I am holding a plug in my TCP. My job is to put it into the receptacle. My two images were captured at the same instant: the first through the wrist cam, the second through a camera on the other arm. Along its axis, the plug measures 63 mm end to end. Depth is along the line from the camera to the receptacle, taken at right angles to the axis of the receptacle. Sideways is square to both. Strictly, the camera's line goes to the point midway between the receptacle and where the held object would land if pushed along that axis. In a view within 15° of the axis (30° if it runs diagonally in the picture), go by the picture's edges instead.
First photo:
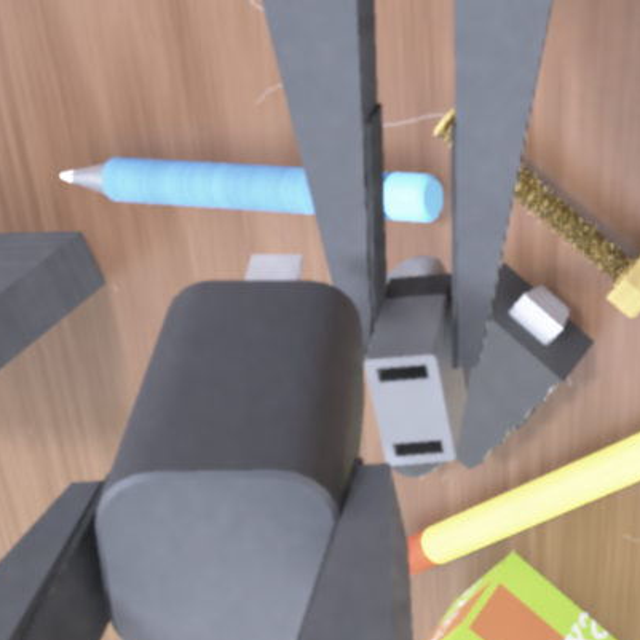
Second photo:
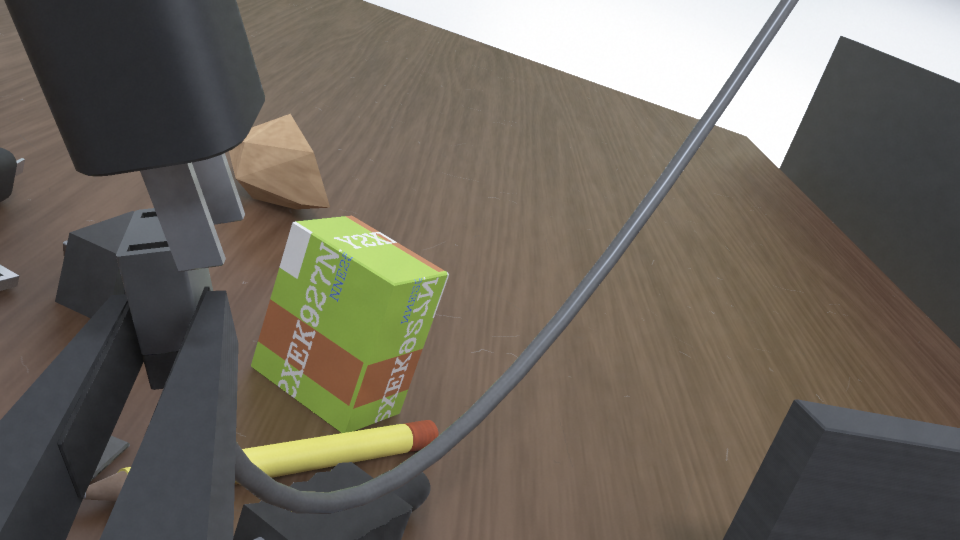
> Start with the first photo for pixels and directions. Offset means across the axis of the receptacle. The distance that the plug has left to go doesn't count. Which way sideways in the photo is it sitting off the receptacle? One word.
left
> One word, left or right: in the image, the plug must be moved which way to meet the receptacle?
right
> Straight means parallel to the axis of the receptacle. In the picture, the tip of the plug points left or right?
left
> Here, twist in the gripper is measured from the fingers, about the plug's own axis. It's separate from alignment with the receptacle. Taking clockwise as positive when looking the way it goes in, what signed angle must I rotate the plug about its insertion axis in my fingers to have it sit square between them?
-8°
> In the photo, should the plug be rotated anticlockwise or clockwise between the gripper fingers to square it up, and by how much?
It should be rotated 8° anticlockwise between the fingers.
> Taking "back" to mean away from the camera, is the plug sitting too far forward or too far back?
too far forward
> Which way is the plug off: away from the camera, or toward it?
toward
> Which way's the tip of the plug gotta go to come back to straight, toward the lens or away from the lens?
Toward
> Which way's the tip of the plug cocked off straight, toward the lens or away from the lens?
Away
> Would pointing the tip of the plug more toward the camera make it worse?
No
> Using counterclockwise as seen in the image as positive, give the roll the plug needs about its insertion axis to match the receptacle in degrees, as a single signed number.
8
